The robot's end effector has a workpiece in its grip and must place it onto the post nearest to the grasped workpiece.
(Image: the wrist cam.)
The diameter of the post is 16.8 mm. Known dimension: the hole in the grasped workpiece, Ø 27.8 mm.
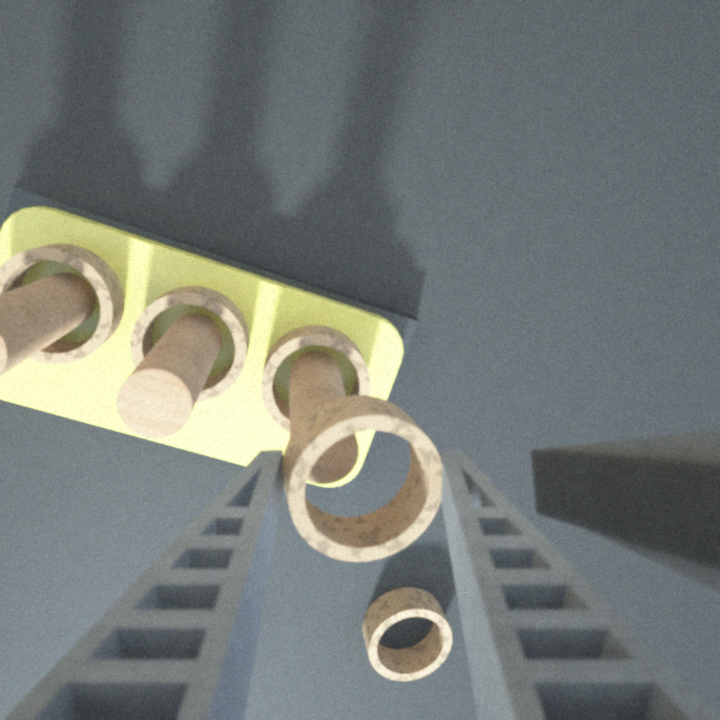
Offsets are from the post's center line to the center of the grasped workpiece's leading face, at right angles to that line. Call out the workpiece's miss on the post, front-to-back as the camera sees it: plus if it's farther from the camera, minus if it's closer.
+3.2 mm
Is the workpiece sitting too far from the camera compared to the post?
Yes
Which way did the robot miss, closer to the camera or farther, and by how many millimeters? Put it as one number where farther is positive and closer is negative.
+3.2 mm
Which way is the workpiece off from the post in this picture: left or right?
right
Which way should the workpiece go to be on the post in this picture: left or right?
left
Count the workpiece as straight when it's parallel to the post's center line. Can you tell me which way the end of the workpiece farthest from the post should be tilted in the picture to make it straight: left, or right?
Left
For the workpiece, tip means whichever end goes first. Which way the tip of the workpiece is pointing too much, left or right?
It points too much to the left.
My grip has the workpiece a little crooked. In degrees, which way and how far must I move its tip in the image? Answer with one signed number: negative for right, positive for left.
-7°
